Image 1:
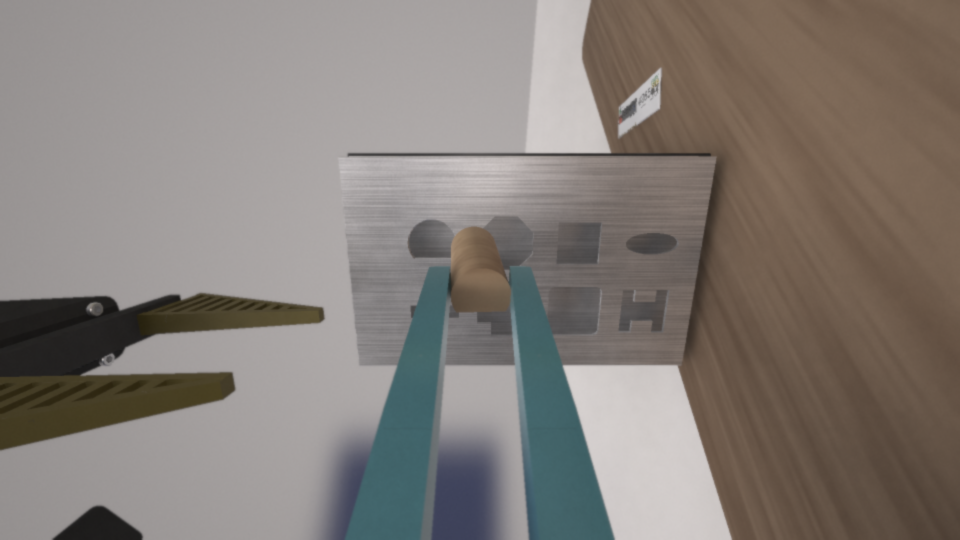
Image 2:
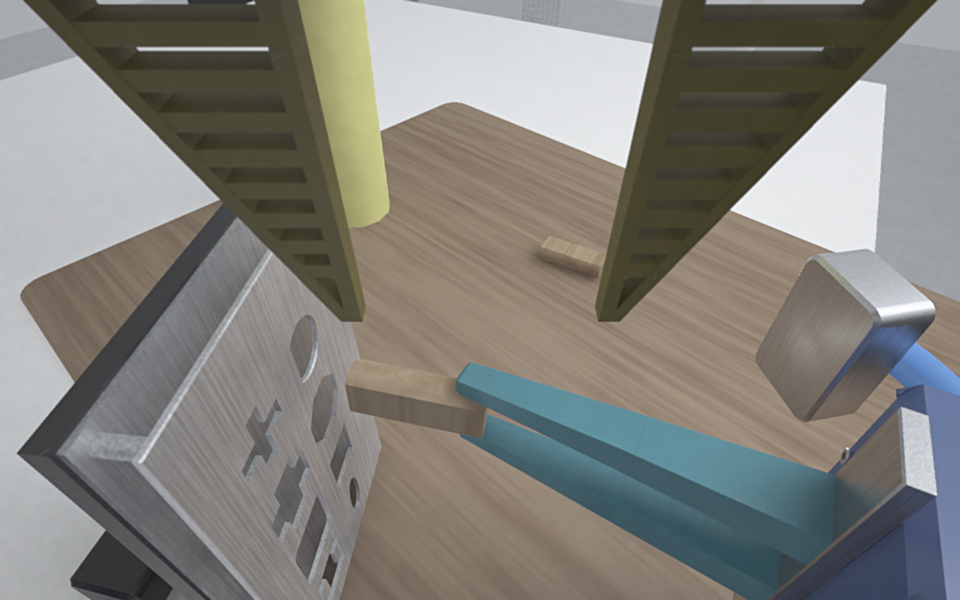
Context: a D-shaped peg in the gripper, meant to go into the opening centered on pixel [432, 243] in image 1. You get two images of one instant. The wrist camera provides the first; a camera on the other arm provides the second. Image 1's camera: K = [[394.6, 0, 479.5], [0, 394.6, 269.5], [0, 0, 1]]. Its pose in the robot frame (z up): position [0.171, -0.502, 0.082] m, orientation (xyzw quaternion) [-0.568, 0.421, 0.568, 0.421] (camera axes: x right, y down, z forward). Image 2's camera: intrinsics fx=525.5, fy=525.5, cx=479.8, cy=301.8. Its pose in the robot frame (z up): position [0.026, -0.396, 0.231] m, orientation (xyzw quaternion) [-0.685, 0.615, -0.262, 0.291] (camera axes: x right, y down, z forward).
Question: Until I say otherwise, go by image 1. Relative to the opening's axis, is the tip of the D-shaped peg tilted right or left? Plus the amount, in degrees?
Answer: 4° left

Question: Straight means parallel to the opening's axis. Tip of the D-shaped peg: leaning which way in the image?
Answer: Left

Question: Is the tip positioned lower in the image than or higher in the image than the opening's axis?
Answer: Higher

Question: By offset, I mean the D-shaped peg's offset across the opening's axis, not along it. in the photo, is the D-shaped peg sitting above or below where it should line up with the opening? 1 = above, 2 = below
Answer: 1

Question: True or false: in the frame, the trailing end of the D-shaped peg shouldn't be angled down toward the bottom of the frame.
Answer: True

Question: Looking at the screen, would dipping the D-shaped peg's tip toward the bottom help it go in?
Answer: Yes

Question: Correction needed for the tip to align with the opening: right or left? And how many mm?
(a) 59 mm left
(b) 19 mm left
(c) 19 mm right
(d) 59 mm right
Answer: b

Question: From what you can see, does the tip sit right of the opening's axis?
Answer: Yes
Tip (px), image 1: x=473, y=248
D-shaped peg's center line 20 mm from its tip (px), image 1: x=476, y=265
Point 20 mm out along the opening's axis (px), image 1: x=426, y=255
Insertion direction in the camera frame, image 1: [0.00, -0.29, 0.96]
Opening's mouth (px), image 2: x=304, y=349
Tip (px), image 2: x=353, y=385
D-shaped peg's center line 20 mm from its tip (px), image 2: x=409, y=397
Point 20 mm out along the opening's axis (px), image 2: x=365, y=354
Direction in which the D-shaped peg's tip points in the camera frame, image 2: [-0.98, -0.18, 0.09]
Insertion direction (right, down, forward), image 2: [-0.99, -0.08, 0.08]
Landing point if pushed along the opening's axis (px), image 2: x=318, y=382
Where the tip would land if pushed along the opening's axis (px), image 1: x=473, y=241
